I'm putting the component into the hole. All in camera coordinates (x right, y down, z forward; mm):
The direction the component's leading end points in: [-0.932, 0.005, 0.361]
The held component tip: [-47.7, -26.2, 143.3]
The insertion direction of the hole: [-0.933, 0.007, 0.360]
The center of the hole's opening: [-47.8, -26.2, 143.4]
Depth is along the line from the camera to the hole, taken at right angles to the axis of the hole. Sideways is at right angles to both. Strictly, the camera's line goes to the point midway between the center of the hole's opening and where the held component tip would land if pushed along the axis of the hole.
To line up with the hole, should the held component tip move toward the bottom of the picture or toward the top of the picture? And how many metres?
0.000 m
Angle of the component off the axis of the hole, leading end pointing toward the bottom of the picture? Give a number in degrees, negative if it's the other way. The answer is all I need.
-0.1
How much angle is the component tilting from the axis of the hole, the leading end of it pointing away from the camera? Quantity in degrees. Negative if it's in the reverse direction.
0.1
